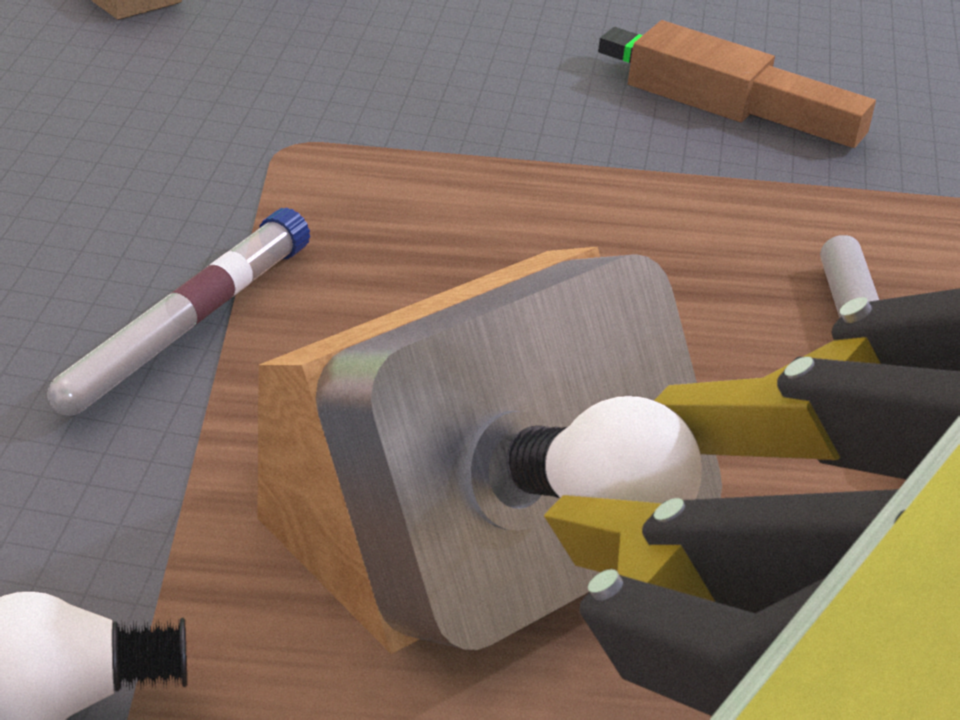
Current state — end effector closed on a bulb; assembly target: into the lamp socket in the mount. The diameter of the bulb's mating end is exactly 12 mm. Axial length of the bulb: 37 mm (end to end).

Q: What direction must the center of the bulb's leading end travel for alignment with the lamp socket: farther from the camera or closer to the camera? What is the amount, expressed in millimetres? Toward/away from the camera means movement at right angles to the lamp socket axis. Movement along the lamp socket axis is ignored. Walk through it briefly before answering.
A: Leading end at (533, 459), lamp socket at (519, 470)
Gap along the axis ≈ 4.7 mm
Pushed straight in, it lands at (516, 458)
Its miss has a component of 3.8 px closer to the camera
Scale that way ≈ 4.67 px/mm
Offset = 3.8 / 4.67 = 0.8 mm
=> Farther, 0.8 mm
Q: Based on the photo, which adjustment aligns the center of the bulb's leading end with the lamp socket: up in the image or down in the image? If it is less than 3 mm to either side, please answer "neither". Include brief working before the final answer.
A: Leading end at (533, 459), lamp socket at (519, 470)
Gap along the axis ≈ 4.7 mm
Pushed straight in, it lands at (516, 458)
Its miss has a component of 12.1 px up in the image
Scale that way ≈ 5.8 px/mm
Offset = 12.1 / 5.8 = 2.1 mm
=> neither
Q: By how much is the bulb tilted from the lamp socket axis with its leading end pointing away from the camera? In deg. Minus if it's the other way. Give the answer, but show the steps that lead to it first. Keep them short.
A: If it were straight, the bulb would be seen about 37° from end-on
It's seen about 36° from end-on
Its tail end leans 37 - 36 = 1° closer to the camera, so its leading end points farther from the camera
=> 1
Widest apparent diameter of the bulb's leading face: 67 px
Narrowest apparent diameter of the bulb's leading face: 54 px
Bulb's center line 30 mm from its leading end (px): (644, 470)
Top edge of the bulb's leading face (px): (536, 426)
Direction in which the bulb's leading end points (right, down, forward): [-0.55, -0.01, 0.83]
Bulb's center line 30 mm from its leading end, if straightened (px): (647, 468)
